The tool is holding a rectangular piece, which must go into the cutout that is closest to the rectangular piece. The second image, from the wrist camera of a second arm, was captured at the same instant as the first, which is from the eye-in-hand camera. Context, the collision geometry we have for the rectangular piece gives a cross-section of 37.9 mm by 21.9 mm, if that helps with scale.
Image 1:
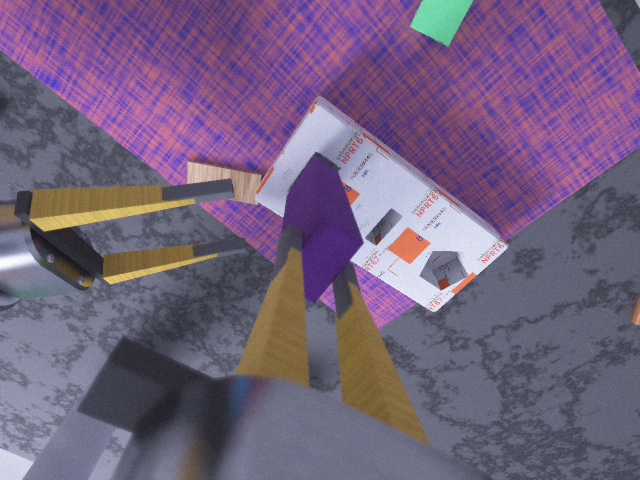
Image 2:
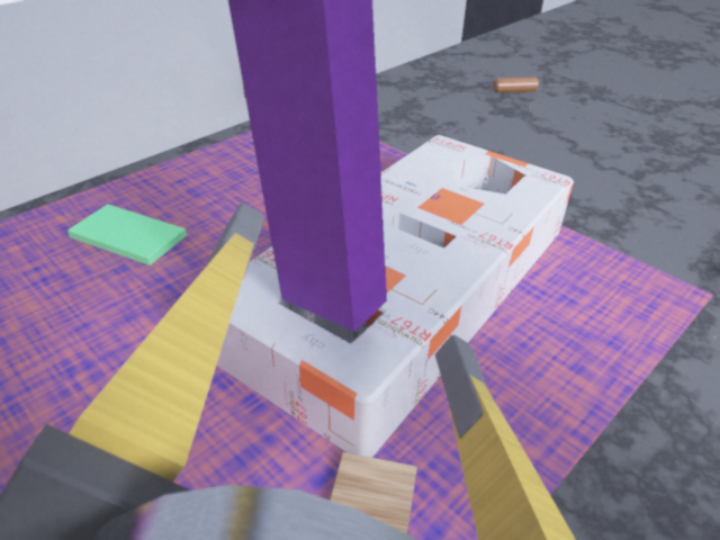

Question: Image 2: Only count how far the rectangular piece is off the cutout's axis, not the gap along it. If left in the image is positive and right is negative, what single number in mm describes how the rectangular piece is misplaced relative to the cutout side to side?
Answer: -1.6 mm
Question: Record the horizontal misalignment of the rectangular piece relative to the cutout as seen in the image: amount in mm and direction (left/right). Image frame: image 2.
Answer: 1.6 mm right
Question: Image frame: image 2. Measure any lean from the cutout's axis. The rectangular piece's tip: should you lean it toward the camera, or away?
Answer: away
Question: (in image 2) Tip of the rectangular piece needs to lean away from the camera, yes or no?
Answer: Yes
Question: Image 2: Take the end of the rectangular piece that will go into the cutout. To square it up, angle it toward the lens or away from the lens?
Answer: Away from the lens
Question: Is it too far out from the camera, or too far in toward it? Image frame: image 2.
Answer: Too far in toward the camera, 1.3 mm.
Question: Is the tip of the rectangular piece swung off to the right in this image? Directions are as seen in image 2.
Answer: Yes.
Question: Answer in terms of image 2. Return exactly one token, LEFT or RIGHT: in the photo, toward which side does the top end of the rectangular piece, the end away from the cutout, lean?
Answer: LEFT
